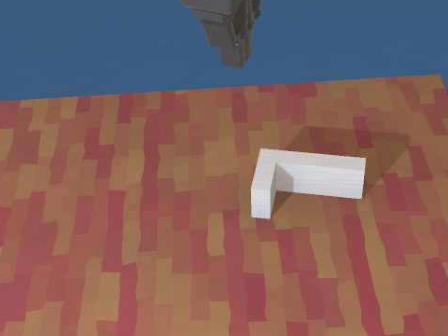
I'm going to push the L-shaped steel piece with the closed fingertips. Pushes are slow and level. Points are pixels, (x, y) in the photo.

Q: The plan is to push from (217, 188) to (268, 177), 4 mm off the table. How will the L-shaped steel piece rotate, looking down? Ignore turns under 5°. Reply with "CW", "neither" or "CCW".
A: CW
